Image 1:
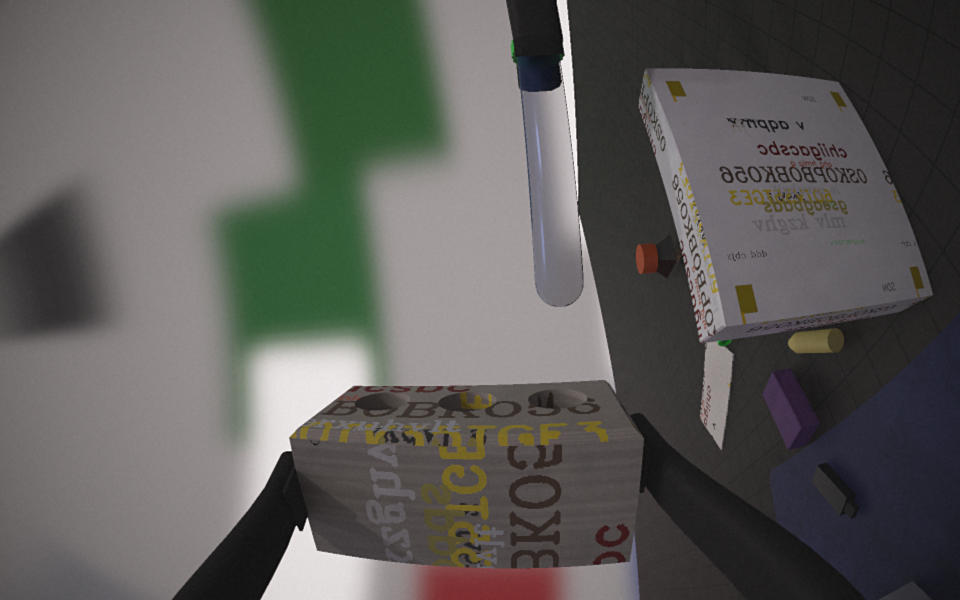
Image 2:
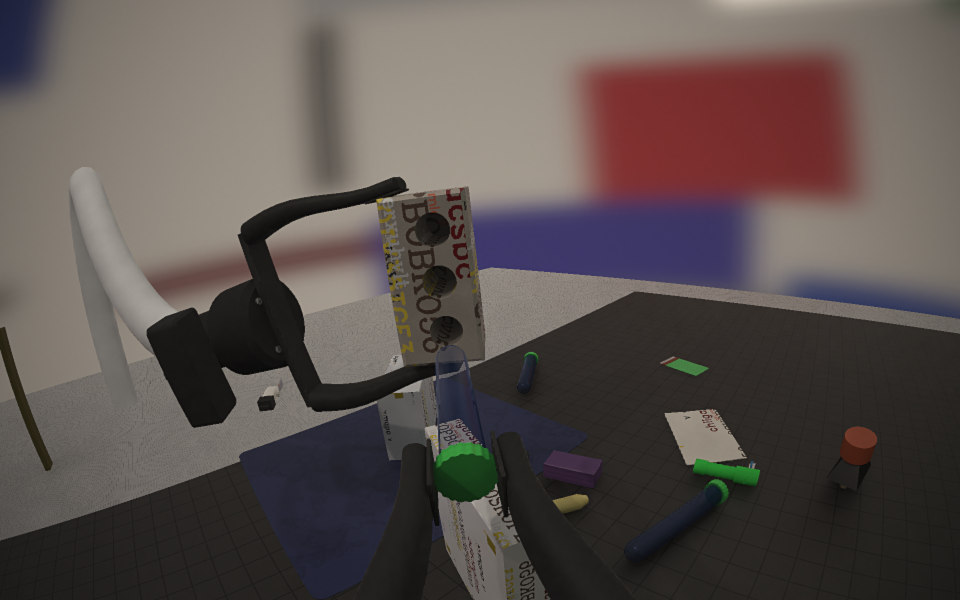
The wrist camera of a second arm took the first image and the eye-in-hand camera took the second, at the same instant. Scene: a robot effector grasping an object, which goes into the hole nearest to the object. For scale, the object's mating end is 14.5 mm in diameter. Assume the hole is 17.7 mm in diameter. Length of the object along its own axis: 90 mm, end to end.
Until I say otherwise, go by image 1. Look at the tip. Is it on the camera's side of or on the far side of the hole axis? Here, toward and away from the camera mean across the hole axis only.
far side
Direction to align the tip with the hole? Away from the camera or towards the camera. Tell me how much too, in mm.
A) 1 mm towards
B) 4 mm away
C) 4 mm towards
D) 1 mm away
C
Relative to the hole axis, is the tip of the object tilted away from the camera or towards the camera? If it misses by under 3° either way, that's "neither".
towards
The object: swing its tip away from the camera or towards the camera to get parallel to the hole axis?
away
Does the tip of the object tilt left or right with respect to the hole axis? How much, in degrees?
right, 1°
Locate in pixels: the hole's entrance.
(557, 398)
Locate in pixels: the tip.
(560, 306)
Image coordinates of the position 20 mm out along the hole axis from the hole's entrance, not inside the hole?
(556, 332)
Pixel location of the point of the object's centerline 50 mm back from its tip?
(548, 146)
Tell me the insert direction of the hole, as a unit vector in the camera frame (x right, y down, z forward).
[0.06, 0.99, 0.10]
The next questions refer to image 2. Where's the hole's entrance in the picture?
(446, 331)
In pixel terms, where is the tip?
(450, 354)
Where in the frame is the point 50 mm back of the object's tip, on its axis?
(457, 408)
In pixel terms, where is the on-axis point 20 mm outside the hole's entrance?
(442, 346)
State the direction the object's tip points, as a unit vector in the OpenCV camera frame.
[-0.10, -0.27, 0.96]
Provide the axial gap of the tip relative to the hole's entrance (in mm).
27 mm
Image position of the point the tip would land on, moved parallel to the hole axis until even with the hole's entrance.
(454, 334)
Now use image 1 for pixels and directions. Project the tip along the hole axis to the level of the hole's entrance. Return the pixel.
(562, 393)
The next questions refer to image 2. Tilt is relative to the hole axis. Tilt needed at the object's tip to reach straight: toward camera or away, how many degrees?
Toward, 3°
